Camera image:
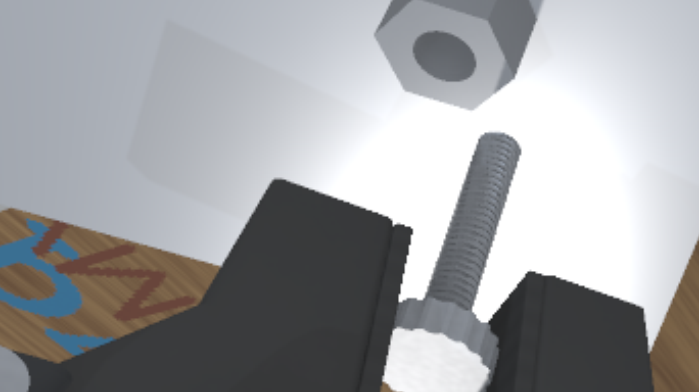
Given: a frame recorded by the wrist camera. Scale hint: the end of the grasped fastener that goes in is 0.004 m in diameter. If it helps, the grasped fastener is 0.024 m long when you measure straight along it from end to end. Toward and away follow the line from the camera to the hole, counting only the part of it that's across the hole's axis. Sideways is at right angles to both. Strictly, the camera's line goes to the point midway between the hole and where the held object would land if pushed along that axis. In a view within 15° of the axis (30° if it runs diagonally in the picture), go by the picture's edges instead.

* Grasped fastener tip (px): (499, 146)
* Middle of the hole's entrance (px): (444, 57)
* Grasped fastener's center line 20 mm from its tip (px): (440, 325)
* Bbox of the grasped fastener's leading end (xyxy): [478, 130, 521, 162]
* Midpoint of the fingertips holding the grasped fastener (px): (445, 285)
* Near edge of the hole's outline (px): (452, 34)
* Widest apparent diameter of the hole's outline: 66 px
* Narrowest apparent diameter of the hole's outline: 46 px
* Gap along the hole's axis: 2 mm
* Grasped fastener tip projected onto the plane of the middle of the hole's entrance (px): (505, 130)
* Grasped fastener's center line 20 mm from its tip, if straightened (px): (433, 324)
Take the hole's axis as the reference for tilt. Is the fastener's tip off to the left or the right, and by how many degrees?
The left, 2°
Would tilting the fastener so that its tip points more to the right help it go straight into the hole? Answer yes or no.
yes
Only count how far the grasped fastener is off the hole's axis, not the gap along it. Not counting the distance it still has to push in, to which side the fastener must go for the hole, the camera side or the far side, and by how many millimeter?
To the camera side, 5 mm.
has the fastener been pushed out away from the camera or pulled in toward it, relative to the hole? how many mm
pushed out away from the camera, 5 mm
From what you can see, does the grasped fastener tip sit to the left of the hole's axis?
No
